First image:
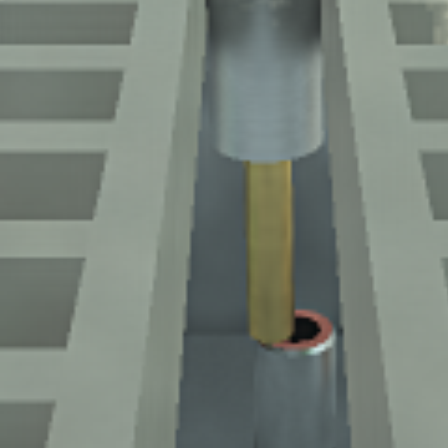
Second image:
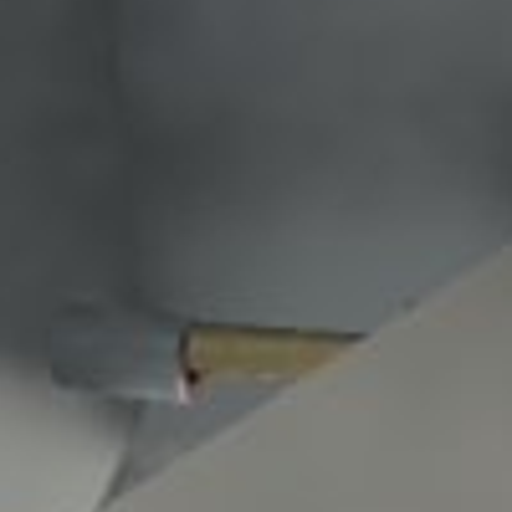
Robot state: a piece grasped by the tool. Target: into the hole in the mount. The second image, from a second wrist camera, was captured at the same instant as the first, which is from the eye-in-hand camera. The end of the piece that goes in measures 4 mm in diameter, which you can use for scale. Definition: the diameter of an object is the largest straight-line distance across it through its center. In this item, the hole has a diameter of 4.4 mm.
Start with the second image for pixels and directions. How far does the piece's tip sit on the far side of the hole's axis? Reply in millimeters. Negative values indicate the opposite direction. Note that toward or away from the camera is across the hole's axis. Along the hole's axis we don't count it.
-2
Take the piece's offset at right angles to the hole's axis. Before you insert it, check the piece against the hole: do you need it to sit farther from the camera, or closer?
Farther
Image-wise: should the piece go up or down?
Down
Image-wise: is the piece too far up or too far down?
Too far up
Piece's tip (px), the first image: (271, 335)
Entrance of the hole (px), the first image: (295, 329)
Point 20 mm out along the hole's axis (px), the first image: (296, 110)
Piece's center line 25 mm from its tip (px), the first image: (265, 57)
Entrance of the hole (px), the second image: (193, 359)
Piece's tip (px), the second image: (188, 346)
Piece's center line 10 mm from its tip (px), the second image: (309, 355)
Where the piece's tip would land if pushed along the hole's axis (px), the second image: (186, 346)
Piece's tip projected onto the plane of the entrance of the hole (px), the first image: (271, 337)
